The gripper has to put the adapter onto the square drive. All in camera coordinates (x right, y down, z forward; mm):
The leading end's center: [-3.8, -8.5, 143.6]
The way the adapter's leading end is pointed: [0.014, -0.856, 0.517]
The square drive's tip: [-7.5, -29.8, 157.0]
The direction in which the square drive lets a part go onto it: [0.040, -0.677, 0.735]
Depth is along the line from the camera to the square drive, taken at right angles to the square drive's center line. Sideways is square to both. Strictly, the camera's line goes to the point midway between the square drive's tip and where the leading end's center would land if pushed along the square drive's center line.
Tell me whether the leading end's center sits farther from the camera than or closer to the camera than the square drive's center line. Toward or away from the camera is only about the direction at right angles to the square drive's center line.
Farther
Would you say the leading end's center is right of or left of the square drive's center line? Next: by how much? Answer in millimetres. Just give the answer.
Right, 5.4 mm
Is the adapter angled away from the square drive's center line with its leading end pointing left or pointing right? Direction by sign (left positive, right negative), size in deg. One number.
+3
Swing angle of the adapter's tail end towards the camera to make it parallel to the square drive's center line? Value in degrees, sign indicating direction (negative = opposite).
+16
